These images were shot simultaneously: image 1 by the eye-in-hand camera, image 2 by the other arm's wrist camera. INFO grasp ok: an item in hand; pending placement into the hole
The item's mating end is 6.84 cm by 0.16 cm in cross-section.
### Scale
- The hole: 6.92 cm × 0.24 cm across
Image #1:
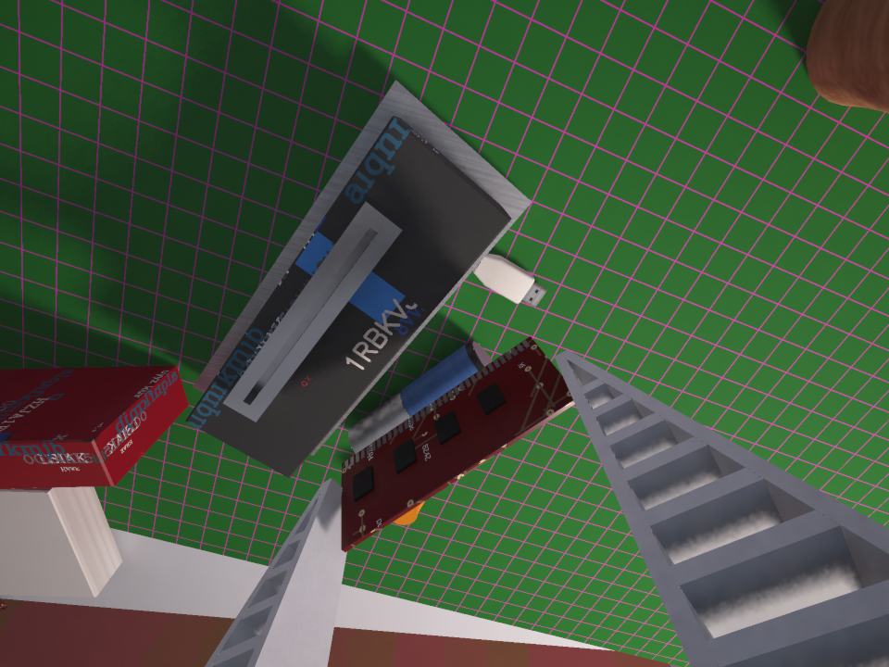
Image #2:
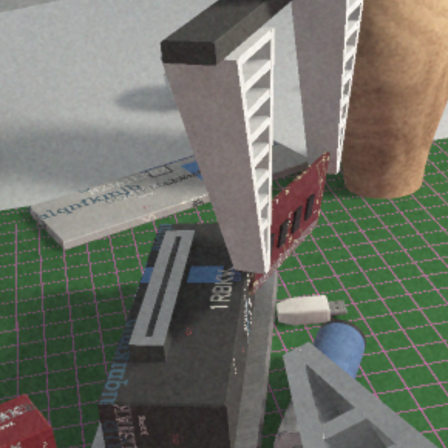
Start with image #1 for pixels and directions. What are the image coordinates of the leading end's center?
(434, 402)
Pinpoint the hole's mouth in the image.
(304, 324)
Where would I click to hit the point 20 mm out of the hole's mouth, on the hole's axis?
(281, 357)
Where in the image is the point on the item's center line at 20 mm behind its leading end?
(448, 448)
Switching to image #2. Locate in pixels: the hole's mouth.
(165, 281)
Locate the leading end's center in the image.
(285, 257)
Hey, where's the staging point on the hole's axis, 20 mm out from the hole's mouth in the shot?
(158, 233)
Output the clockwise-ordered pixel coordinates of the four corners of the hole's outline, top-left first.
(175, 236), (181, 236), (152, 335), (145, 335)
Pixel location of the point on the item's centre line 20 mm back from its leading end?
(293, 205)
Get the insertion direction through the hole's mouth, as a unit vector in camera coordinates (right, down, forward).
[0.12, 0.86, 0.49]
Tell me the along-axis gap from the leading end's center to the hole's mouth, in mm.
6
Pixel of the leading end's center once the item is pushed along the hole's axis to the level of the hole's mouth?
(286, 272)
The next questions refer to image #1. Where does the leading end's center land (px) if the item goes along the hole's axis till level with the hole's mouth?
(434, 391)
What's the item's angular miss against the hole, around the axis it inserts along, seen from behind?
17 degrees clockwise
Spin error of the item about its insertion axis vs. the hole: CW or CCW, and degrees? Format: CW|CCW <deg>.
CW 17
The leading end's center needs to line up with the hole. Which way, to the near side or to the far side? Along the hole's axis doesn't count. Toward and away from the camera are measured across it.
near side
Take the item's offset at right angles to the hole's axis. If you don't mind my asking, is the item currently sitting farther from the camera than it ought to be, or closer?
farther
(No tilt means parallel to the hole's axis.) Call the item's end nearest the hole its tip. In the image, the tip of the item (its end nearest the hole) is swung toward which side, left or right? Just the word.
left
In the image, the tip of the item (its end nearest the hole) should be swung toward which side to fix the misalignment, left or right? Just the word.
right
